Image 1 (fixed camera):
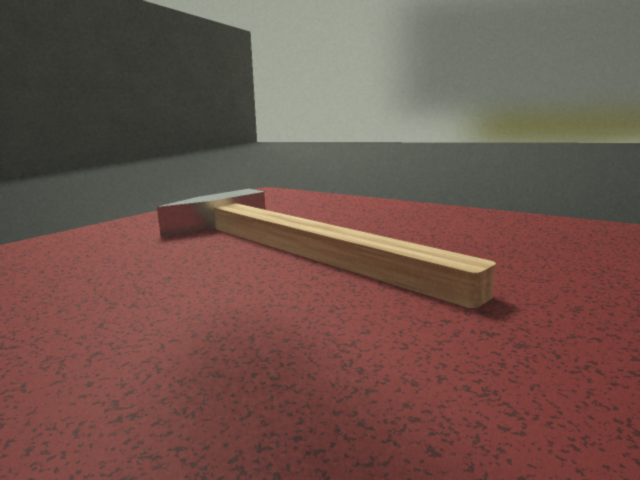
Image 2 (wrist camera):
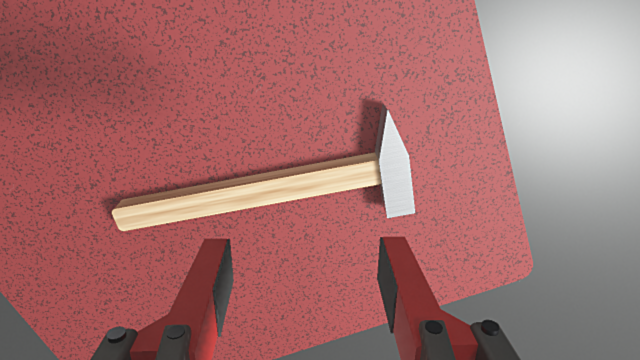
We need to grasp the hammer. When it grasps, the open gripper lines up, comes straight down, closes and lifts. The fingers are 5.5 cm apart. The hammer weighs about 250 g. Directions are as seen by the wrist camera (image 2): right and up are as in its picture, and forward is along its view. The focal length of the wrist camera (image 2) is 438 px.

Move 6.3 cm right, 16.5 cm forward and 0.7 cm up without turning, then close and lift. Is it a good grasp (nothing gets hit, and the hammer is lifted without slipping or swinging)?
Yes

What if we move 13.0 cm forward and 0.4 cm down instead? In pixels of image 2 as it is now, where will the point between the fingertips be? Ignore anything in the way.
(311, 230)

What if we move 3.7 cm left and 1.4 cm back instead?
(196, 266)

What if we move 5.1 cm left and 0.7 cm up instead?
(169, 239)

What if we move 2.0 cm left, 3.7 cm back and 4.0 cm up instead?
(233, 144)
